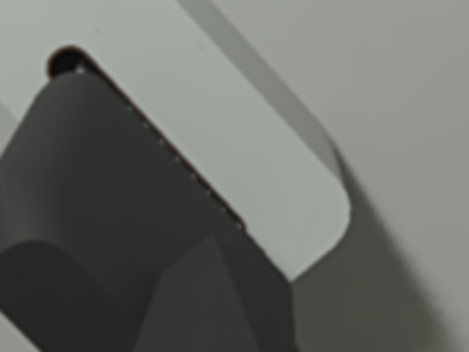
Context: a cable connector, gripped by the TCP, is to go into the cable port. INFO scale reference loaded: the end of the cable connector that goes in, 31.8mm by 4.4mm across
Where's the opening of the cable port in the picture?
(148, 151)

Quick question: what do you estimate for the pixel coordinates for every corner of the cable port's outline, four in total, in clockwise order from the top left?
(43, 69), (73, 43), (249, 231), (219, 255)

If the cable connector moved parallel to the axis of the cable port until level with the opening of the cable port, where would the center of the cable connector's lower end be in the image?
(172, 162)

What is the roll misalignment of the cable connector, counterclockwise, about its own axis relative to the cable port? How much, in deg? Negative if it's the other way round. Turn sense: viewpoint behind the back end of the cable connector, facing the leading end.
0

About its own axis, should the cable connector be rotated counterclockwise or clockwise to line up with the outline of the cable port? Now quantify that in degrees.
0°

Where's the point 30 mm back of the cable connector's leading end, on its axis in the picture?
(145, 307)

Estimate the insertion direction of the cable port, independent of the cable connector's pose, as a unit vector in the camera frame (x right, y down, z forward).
[-0.05, -0.20, 0.98]

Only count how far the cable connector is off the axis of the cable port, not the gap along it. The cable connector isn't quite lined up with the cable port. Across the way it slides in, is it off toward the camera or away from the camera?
away

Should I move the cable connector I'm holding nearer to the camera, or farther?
I should move it nearer.

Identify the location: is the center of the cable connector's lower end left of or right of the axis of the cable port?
right

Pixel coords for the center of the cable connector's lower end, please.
(171, 176)

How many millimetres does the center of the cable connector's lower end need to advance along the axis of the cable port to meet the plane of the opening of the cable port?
4.7 mm

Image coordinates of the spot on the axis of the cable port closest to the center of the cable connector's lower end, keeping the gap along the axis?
(146, 165)

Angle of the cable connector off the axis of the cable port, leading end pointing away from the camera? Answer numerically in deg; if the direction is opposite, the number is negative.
-2

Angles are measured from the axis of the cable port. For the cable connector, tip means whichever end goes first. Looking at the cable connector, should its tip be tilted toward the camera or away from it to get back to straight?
away
